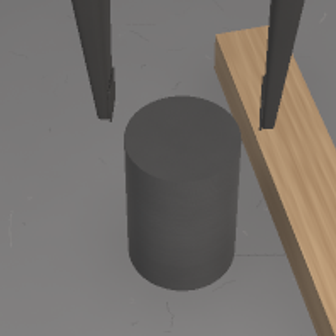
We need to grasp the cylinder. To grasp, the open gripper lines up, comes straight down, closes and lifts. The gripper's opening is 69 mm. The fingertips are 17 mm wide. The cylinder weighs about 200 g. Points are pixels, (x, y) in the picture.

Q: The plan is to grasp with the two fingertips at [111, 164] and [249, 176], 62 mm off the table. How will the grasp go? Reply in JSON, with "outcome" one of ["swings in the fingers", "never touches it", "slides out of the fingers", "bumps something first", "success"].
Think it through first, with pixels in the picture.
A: Way in: clear.
The fingers overlap it by 25 mm from their tips.
Width at the pads: 55 mm
Once gripped, the pads press on it head-on.
Weight: about 200 g
Center of mass: [181, 195], 1 mm horizontally from the middle of where it's gripped
The pads can hold that.
Answer: {"outcome": "success"}
